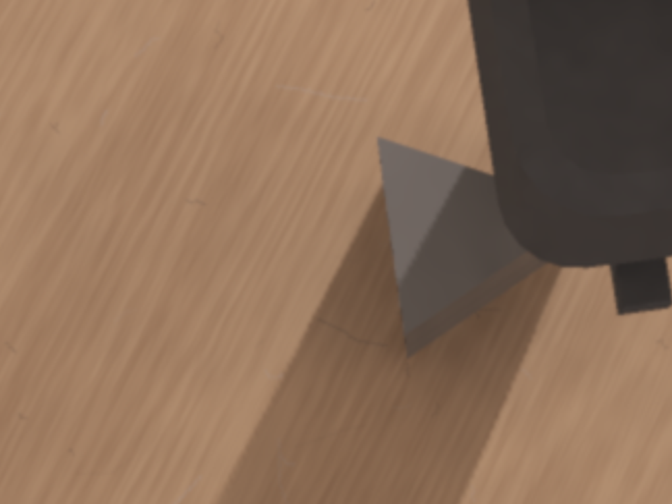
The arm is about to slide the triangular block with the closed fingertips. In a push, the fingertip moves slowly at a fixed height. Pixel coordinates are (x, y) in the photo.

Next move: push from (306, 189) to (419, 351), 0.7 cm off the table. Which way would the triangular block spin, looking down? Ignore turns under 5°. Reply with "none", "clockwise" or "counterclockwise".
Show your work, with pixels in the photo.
In the photo, it goes mostly down.
The center of mass is at (455, 244). Projected to the push's height, it's at (454, 257).
The push's line passes left of the center of mass.
Pushing down, left of the center of mass, turns it counterclockwise.
Answer: counterclockwise
